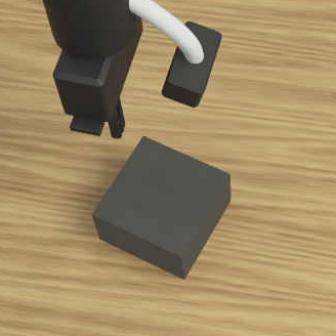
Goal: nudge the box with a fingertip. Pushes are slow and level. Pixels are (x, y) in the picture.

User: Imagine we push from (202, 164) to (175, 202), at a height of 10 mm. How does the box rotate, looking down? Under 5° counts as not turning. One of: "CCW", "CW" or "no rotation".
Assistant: no rotation
